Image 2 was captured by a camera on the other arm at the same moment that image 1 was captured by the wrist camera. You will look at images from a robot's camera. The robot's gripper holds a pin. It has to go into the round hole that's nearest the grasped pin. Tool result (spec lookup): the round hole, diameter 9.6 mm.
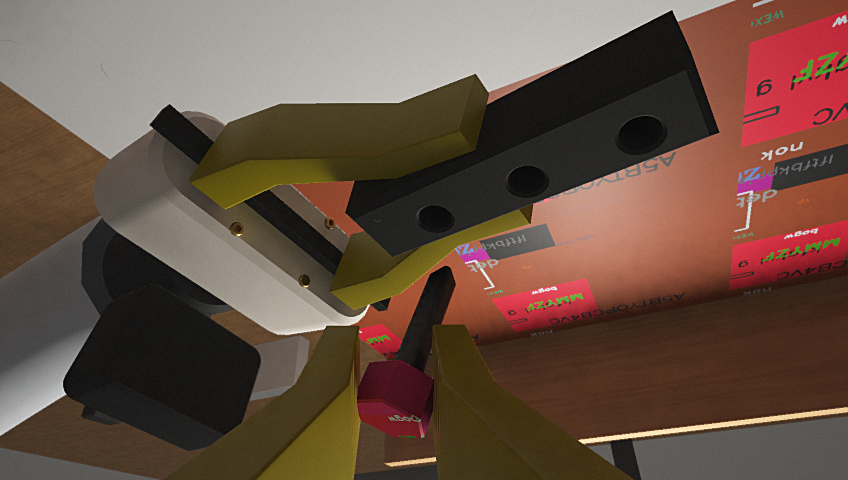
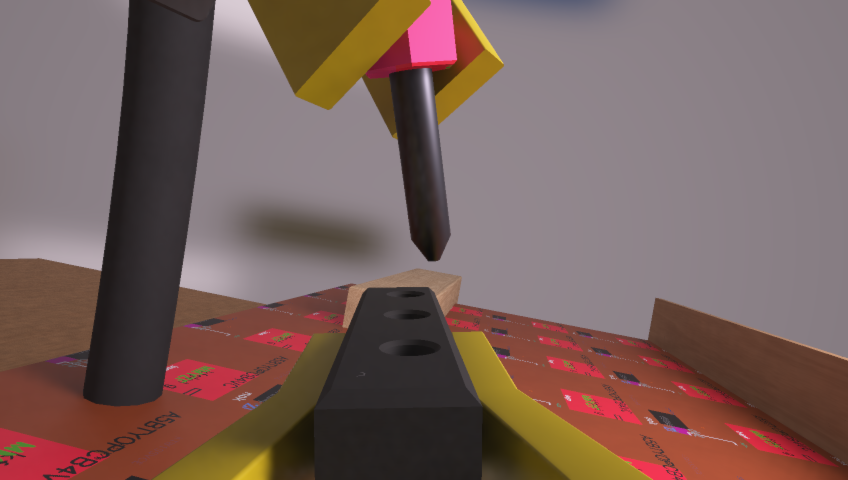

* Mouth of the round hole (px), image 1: (435, 219)
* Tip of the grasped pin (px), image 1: (447, 268)
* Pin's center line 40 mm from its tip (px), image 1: (395, 402)
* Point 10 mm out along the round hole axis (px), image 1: (431, 245)
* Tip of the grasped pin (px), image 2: (433, 259)
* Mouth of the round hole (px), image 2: (410, 347)
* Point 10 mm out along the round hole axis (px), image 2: (410, 293)
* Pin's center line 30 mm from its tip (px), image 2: (413, 95)
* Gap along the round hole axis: 0.0159 m
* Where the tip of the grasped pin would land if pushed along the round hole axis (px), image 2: (433, 342)
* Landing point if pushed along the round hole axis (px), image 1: (451, 225)
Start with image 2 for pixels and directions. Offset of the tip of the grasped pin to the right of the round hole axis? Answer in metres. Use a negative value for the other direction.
0.0044
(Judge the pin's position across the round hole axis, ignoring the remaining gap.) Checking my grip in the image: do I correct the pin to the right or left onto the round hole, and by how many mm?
Left, 4.4 mm
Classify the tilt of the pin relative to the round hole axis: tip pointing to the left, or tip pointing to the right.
Right
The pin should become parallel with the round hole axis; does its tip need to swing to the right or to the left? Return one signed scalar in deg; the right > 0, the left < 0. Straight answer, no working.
-7.3
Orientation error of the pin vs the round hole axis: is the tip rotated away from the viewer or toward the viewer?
Away
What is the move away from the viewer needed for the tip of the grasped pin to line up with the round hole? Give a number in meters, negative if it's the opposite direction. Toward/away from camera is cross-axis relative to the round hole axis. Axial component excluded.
-0.0030
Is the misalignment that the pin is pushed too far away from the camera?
Yes
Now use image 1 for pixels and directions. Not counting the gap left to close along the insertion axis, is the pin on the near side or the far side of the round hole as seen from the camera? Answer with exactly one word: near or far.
far
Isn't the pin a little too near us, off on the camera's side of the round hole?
No
